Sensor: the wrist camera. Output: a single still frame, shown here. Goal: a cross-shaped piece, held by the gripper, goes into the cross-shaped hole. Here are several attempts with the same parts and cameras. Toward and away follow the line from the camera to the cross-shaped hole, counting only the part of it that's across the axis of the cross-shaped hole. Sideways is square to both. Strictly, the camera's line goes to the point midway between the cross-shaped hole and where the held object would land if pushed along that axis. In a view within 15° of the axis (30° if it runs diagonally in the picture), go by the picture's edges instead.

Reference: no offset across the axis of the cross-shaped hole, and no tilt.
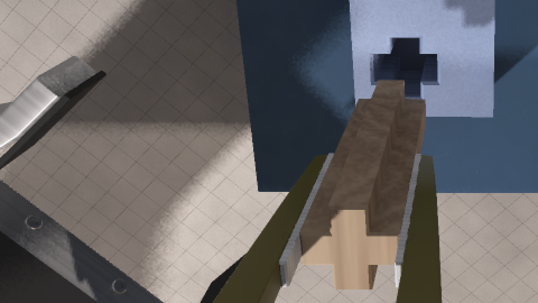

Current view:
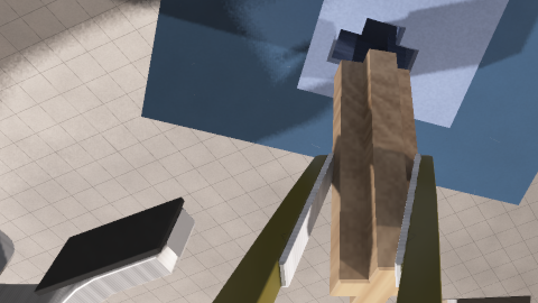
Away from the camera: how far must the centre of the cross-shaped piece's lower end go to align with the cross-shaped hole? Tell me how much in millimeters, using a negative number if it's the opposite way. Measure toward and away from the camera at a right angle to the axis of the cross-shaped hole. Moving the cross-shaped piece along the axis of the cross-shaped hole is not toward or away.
-0.6

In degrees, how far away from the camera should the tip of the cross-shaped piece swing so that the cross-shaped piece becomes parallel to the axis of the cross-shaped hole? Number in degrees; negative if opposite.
+15

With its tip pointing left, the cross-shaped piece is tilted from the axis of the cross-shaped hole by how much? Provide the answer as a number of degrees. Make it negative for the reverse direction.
+9

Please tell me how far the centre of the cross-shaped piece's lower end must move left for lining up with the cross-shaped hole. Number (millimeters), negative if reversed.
+0.5

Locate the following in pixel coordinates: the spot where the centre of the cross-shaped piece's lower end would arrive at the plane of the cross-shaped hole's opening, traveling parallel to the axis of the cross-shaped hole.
(374, 58)

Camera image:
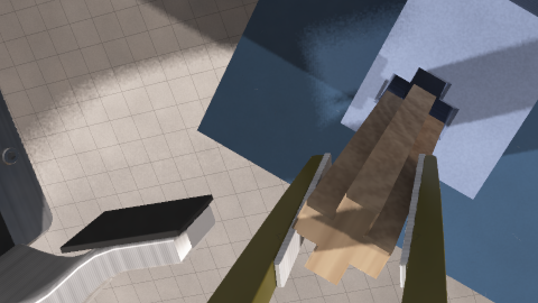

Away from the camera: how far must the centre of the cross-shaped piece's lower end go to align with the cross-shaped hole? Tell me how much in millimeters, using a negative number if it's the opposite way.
+0.3

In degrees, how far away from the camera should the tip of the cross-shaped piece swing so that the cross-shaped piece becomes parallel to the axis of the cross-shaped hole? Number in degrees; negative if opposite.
0

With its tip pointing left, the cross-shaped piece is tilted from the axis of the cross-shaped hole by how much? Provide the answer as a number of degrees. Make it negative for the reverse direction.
0

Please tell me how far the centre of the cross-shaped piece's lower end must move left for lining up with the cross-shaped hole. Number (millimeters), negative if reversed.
0.0

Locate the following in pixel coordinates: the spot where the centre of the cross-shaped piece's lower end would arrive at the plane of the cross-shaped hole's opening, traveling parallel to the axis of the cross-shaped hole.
(416, 104)

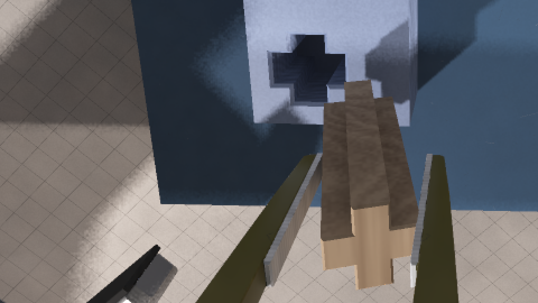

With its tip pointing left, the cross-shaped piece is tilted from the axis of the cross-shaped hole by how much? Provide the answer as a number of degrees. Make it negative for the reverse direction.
+12

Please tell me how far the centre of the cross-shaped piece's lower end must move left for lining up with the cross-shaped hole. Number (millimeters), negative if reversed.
+17.4

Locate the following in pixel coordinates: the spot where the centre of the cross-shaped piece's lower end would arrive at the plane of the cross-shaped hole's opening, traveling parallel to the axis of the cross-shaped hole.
(365, 96)

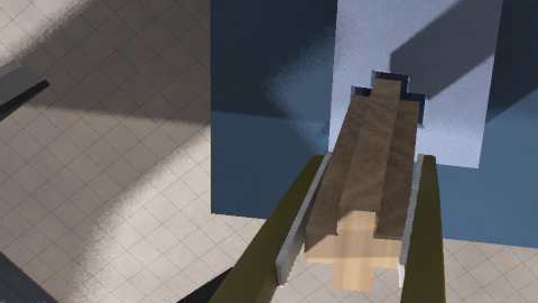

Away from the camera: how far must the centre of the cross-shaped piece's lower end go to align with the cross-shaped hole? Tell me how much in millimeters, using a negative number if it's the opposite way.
+4.2

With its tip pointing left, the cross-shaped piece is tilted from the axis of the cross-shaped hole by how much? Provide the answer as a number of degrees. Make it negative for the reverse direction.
+3

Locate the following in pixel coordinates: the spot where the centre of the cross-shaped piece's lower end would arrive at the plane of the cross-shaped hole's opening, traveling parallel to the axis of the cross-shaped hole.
(390, 93)

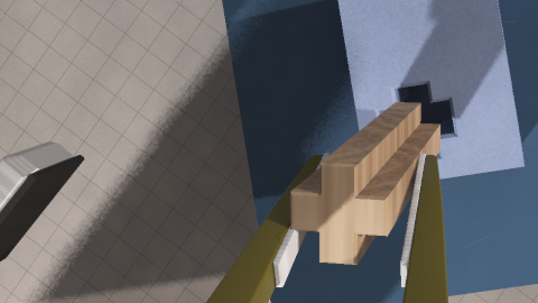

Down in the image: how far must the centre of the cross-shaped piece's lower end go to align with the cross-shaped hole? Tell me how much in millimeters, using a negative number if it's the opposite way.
-1.9

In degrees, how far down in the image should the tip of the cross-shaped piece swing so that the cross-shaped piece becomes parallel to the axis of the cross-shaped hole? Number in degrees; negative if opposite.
+1

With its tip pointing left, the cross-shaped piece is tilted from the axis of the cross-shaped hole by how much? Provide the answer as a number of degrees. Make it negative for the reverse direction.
-4

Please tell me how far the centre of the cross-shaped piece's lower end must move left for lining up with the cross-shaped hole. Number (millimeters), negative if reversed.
-1.2

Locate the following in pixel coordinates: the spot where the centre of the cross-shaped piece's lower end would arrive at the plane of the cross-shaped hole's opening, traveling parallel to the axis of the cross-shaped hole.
(412, 129)

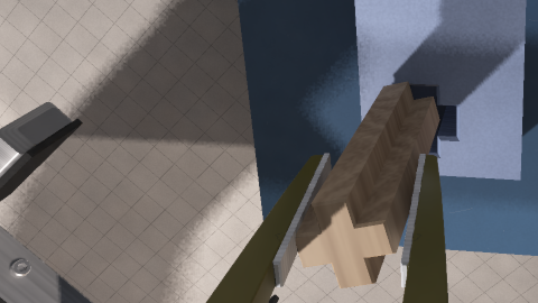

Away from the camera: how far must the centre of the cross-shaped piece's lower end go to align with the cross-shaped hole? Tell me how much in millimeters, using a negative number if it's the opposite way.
+2.1

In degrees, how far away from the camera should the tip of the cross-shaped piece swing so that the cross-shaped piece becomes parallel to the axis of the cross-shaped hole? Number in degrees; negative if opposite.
-2

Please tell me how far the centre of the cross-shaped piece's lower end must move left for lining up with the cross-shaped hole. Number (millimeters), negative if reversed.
-4.5

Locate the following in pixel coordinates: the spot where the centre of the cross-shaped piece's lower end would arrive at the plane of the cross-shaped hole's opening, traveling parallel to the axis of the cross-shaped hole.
(407, 108)

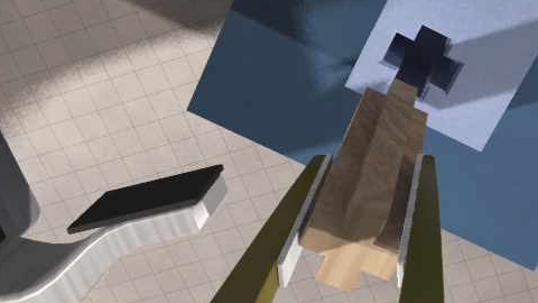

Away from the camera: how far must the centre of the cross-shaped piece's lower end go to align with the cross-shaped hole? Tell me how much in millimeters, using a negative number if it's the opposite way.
-10.7

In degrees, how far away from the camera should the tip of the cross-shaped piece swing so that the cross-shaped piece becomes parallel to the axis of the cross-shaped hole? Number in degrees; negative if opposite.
+2

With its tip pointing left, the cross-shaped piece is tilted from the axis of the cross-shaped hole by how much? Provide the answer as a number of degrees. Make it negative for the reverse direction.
+2

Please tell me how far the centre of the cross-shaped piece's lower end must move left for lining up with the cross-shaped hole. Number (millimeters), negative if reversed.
-3.2

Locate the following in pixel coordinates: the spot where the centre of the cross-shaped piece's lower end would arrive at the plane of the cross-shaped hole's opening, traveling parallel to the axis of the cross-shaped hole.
(399, 92)
